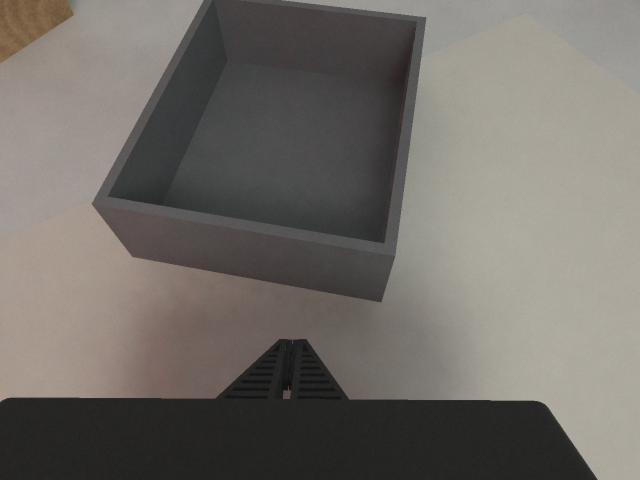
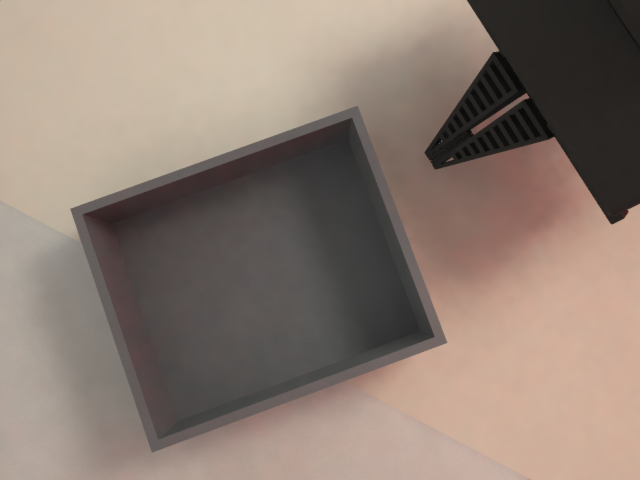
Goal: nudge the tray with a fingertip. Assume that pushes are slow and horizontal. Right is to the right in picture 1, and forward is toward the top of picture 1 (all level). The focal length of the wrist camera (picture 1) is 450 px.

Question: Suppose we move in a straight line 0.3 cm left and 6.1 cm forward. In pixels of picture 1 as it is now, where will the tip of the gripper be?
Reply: (291, 199)

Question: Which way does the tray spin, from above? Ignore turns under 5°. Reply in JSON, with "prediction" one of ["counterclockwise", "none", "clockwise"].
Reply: {"prediction": "none"}
